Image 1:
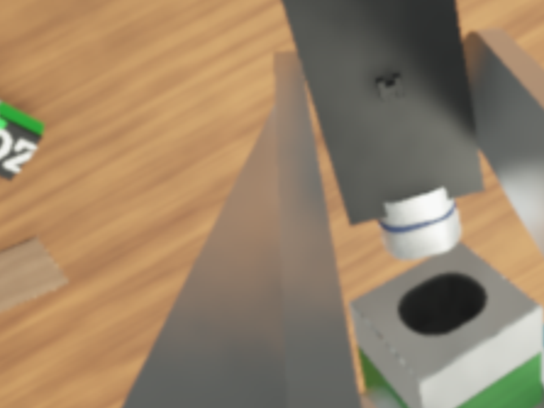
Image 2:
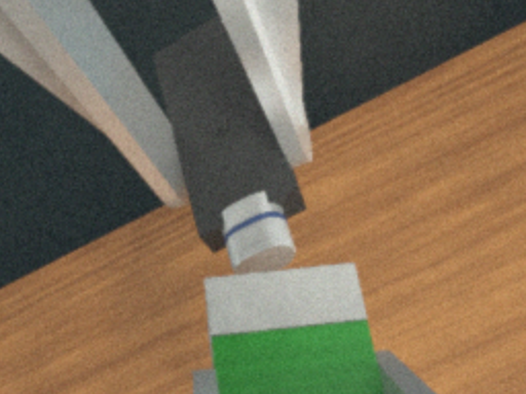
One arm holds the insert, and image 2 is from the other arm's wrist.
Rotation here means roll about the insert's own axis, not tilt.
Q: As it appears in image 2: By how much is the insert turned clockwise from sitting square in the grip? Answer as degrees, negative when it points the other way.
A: 0
